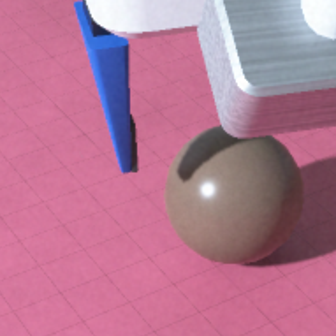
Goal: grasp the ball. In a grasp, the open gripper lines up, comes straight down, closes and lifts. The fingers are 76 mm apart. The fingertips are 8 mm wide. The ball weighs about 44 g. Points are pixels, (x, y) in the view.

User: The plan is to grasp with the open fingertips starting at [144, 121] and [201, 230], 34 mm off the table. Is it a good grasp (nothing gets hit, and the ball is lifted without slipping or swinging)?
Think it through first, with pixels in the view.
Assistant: Way in: clear.
The fingers overlap it by 11 mm from their tips.
They only catch its edge, so the first finger pushes it aside.
Answer: No
